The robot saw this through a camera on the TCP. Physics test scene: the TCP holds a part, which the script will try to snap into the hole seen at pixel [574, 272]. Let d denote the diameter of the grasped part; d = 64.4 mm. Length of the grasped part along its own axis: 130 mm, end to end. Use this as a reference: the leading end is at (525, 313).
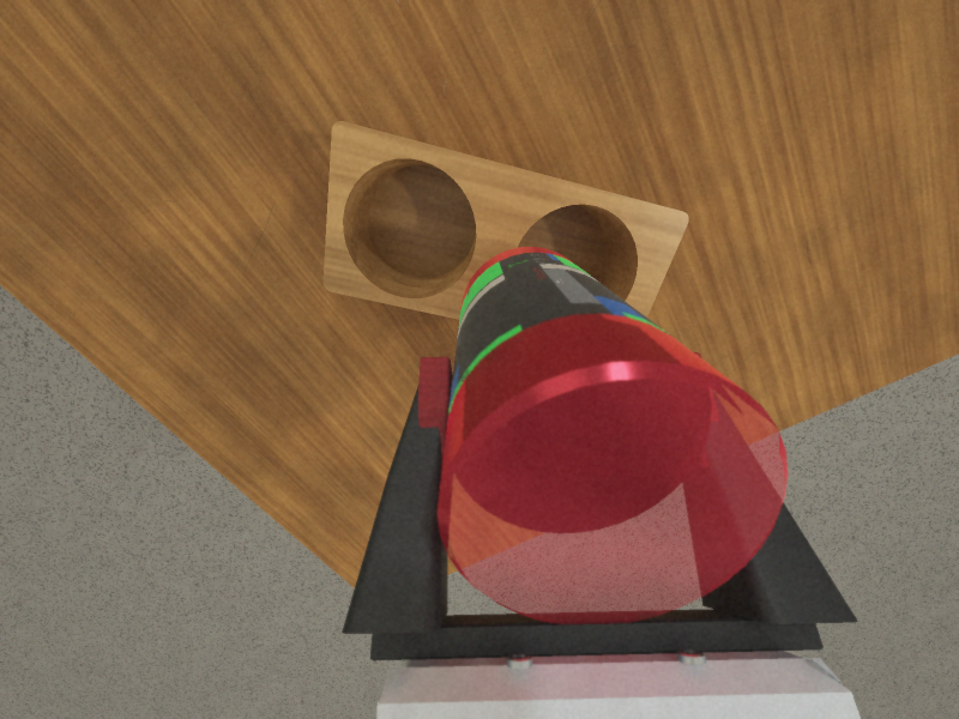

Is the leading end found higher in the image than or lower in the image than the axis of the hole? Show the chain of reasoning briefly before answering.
Leading end at (525, 313), hole at (574, 272)
Gap along the axis ≈ 23.6 mm
Pushed straight in, it lands at (520, 300)
Its miss has a component of 27.7 px down in the image
Scale that way ≈ 1.82 px/mm
Offset = 27.7 / 1.82 = 15.2 mm
Final answer: lower

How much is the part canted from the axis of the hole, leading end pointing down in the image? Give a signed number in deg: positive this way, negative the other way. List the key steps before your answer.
Leading end at (525, 313)
50 mm back along its center line: (541, 353)
If it were straight, that would be at (541, 353)
The difference has a component of 0.0 px up in the image
At about 2.45 px/mm, that's 0.0 / 2.45 = 0.0 mm
Its rear end leans asin(0.0 / 50) = 0° that way
Final answer: 0

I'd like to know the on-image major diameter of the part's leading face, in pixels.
123 px

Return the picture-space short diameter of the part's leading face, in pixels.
115 px

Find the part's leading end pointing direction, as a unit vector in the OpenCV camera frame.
[-0.01, -0.42, 0.91]

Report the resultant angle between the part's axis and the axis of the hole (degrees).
0°
